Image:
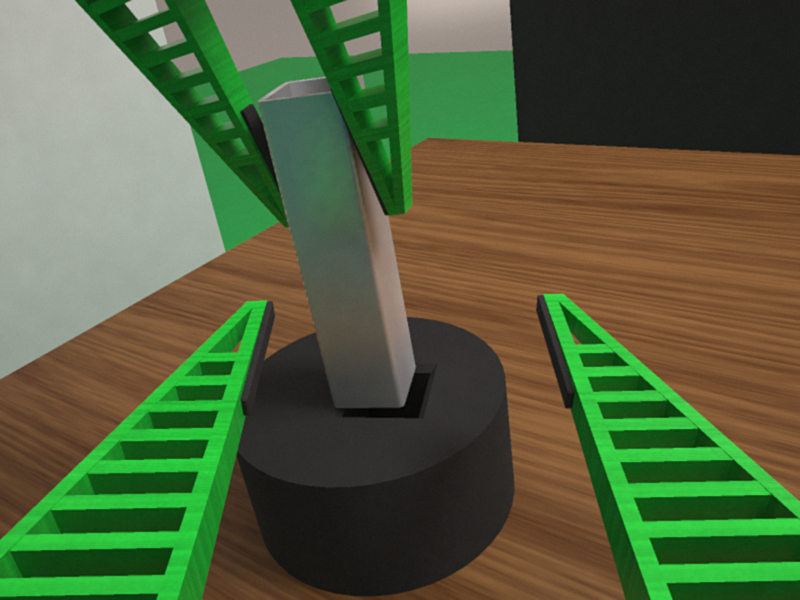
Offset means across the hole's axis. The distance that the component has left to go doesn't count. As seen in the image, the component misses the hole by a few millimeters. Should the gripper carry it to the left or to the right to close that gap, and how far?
To the right, 2.8 mm
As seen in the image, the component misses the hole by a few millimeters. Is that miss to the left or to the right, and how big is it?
To the left, 2.8 mm
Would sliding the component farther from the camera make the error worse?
Yes
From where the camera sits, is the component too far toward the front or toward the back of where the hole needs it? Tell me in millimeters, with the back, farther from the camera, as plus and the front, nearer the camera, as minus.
+1.2 mm
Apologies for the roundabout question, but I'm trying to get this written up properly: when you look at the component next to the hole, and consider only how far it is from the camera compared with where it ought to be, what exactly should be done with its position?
Move it closer to the camera
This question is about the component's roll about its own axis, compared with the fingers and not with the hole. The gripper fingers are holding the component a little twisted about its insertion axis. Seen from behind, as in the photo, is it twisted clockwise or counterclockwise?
Counterclockwise
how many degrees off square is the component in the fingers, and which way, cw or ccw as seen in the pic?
18° ccw
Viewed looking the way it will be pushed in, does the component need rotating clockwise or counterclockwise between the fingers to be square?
clockwise
